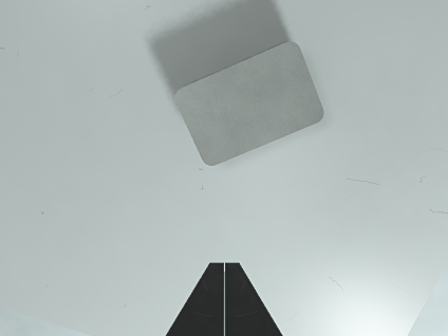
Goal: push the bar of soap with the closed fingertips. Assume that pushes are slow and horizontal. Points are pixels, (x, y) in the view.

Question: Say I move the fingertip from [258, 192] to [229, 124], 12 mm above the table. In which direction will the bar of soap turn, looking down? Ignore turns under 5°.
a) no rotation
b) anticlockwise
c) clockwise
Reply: c
